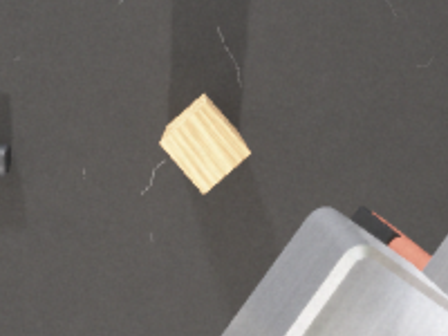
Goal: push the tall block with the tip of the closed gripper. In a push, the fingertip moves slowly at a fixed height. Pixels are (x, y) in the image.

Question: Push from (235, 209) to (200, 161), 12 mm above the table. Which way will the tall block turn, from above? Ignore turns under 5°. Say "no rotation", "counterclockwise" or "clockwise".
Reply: clockwise
